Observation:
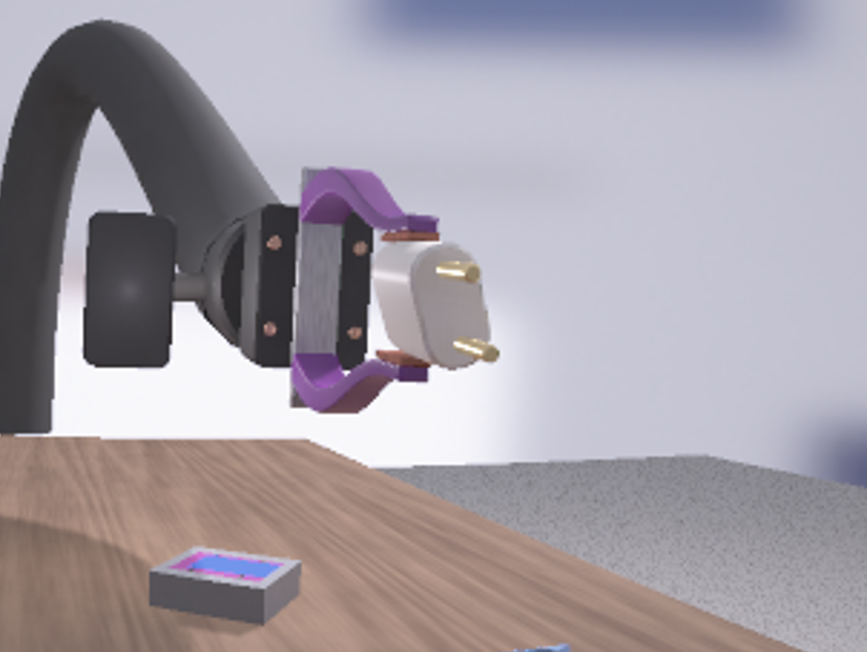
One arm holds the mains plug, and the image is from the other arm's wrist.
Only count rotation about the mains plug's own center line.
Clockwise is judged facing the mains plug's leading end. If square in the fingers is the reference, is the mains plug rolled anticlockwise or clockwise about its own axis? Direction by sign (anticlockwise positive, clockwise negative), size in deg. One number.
+19

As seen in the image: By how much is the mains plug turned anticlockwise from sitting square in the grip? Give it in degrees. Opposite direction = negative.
+19
